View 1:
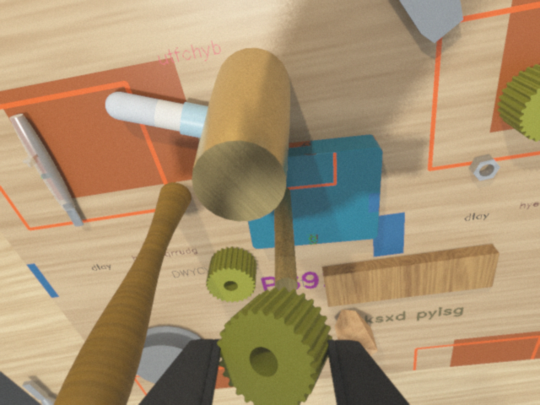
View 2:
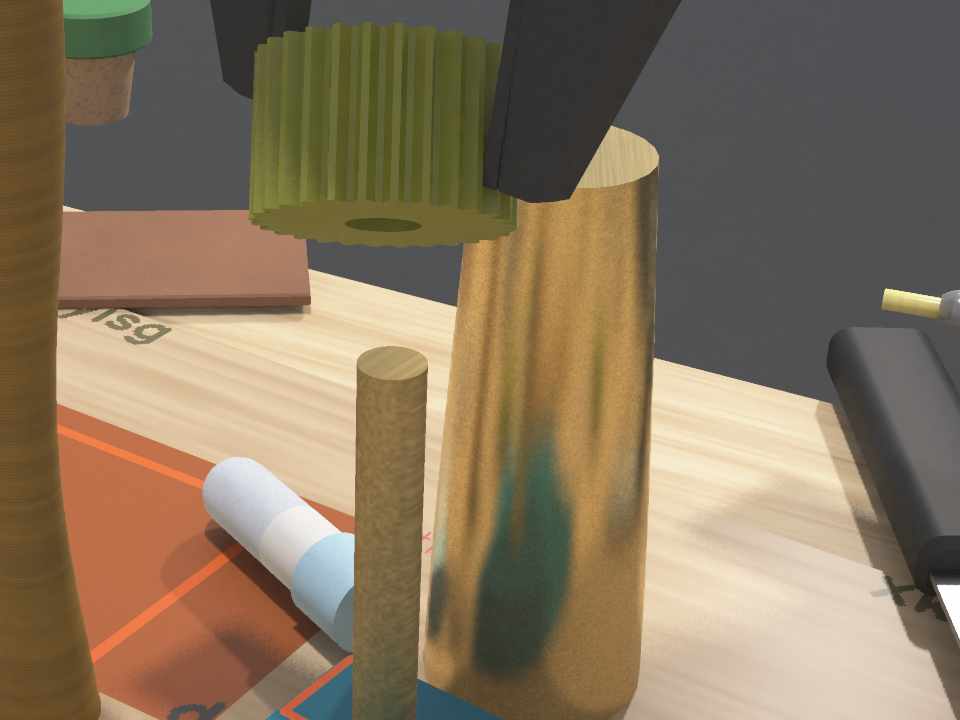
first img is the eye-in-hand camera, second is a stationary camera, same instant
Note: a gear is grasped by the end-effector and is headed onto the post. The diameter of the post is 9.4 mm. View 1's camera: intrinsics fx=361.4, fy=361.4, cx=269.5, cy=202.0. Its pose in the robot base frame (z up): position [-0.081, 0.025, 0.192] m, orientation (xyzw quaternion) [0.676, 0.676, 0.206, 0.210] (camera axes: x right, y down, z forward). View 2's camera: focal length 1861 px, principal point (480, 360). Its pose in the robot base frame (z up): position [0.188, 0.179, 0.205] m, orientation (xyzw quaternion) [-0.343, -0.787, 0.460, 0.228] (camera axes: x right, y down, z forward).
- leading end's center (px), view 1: (286, 331)
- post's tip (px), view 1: (286, 286)
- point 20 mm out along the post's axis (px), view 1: (288, 327)
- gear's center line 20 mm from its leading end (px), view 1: (265, 359)
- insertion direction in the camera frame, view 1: [0.01, -0.56, 0.83]
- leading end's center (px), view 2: (383, 225)
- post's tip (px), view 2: (392, 362)
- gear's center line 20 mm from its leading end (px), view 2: (387, 70)
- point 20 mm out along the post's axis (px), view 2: (395, 224)
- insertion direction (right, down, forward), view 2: [-0.04, 0.88, 0.47]
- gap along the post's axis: 20.3 mm
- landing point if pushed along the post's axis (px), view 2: (380, 366)
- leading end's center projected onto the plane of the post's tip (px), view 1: (285, 289)
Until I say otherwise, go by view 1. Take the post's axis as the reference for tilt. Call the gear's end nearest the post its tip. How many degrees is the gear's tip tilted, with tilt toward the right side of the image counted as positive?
21°
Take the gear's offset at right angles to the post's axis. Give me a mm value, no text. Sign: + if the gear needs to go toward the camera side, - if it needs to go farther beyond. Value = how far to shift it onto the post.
1.9
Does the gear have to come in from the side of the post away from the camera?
Yes
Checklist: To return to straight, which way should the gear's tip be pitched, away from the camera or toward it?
The tip should be pitched 28° toward the camera.
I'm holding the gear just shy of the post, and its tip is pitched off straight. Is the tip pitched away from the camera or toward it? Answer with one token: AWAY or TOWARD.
AWAY
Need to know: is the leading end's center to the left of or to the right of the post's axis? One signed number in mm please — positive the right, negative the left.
-0.4
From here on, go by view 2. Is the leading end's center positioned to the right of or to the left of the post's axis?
left
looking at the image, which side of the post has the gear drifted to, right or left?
left
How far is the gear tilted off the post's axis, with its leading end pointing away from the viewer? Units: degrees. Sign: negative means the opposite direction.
-34
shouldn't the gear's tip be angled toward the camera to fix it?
no
